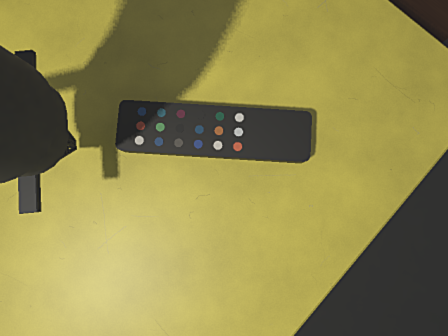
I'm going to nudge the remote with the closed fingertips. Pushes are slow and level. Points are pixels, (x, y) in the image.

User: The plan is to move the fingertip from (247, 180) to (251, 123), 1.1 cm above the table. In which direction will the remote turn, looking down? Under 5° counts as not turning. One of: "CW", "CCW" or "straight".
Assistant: CCW
